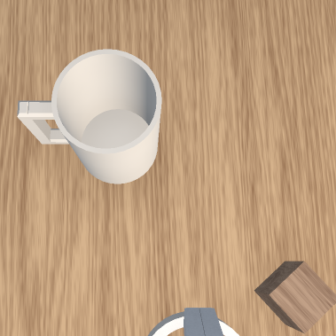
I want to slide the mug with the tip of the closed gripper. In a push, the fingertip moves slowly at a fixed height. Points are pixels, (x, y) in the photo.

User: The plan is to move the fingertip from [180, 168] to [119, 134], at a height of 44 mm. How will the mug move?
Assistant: It slides along with almost no turn.
